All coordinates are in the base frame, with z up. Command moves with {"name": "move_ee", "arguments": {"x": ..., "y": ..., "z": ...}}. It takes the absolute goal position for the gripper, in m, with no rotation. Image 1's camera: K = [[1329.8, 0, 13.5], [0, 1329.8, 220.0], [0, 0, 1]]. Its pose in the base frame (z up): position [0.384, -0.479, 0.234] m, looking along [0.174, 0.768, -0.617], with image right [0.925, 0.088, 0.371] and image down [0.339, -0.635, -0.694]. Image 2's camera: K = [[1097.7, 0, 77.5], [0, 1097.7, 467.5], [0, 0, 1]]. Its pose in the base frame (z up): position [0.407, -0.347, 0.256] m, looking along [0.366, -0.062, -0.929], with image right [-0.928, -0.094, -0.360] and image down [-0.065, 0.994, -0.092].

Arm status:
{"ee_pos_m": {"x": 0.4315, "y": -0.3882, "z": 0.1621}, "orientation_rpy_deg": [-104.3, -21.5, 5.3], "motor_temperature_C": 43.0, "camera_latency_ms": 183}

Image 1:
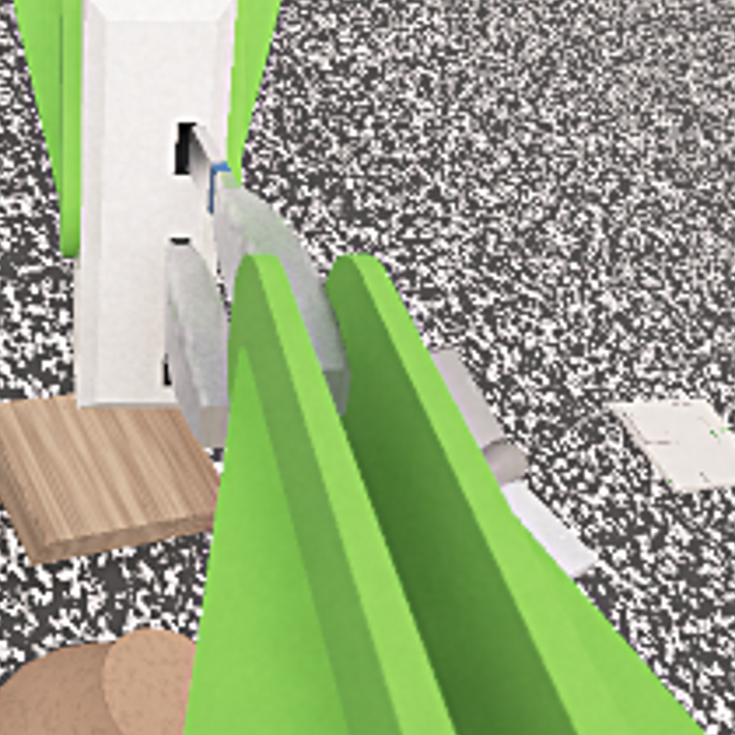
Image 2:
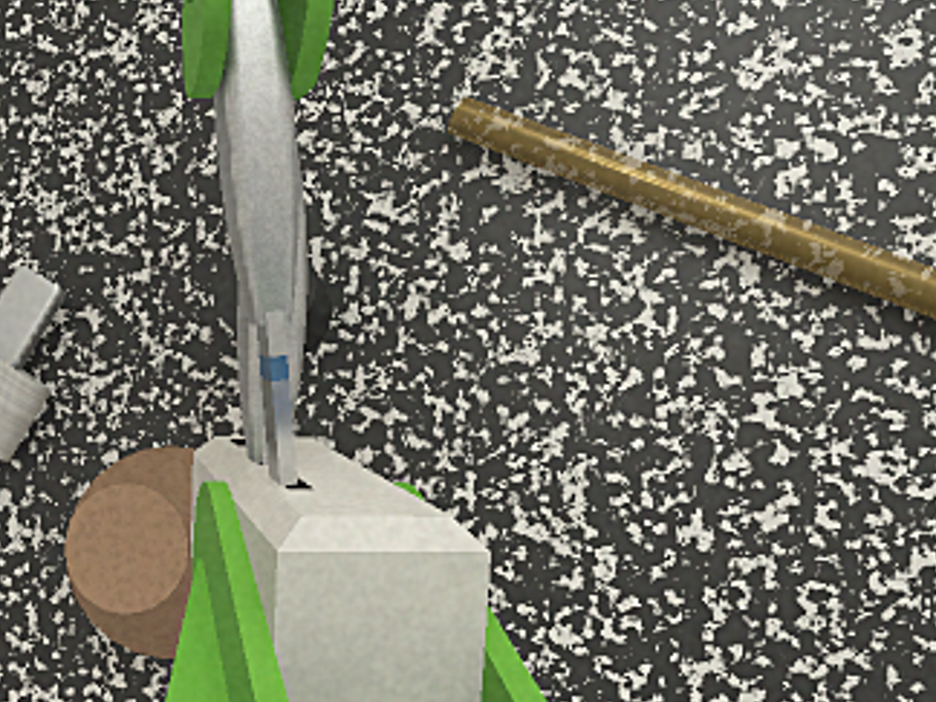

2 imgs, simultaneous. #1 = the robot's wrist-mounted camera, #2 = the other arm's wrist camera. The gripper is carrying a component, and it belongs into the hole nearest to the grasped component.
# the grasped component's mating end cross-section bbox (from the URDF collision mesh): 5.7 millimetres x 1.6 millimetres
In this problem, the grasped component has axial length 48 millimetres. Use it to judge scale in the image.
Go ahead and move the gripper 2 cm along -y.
{"name": "move_ee", "arguments": {"x": 0.4315, "y": -0.4082, "z": 0.1621}}
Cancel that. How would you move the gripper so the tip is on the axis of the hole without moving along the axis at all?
{"name": "move_ee", "arguments": {"x": 0.4306, "y": -0.3884, "z": 0.1614}}
